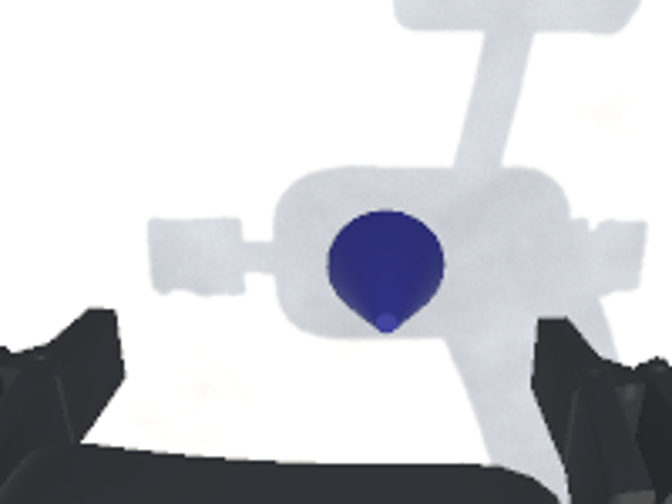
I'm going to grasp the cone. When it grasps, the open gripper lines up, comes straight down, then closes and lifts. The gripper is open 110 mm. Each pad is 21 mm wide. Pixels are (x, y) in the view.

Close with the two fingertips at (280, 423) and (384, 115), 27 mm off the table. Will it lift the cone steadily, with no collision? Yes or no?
No
